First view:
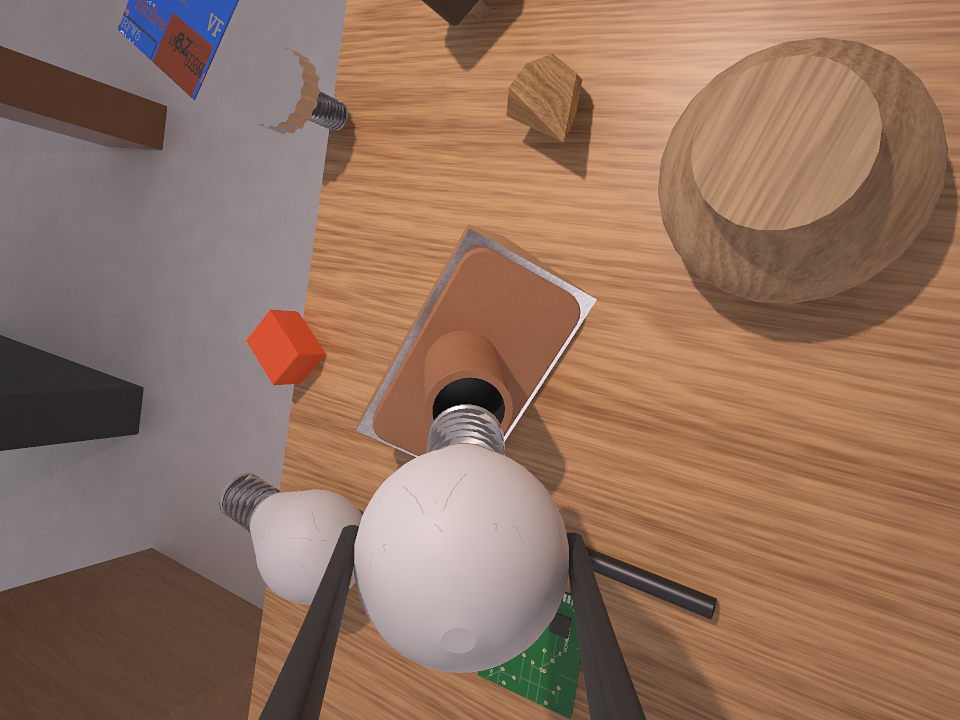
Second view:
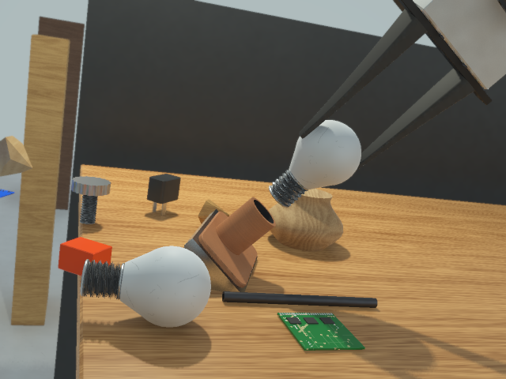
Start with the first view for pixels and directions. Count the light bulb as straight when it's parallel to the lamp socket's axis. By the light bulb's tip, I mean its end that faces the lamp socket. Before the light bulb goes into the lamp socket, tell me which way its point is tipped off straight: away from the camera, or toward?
Toward
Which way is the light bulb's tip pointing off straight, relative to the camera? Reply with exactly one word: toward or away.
toward
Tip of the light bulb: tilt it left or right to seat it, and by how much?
Left by 5°
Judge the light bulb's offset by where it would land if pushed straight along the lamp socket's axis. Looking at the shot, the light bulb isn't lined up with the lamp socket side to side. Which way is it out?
Left
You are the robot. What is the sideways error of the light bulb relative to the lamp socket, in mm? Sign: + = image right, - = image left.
-2.0 mm
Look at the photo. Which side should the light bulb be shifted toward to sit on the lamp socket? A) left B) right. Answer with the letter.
B
